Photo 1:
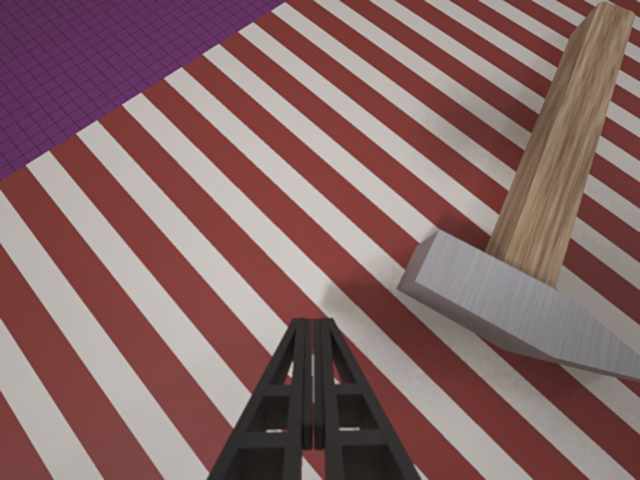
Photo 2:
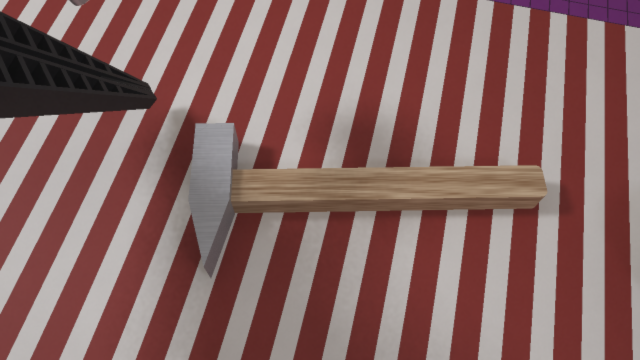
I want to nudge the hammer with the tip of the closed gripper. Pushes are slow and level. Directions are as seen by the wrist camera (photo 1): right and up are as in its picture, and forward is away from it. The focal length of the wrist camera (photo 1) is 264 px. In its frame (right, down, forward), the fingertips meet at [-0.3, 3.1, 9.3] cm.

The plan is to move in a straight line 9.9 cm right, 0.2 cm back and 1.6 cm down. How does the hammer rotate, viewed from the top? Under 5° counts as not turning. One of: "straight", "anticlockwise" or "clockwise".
straight

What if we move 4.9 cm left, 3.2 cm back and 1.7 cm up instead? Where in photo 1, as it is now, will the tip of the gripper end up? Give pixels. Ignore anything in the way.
[97, 299]

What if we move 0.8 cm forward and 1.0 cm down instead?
[313, 347]

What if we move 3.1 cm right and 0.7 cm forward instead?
[395, 321]

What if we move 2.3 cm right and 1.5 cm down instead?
[378, 370]

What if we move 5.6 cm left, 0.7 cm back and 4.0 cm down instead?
[141, 456]

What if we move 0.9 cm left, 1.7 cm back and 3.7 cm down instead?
[281, 474]
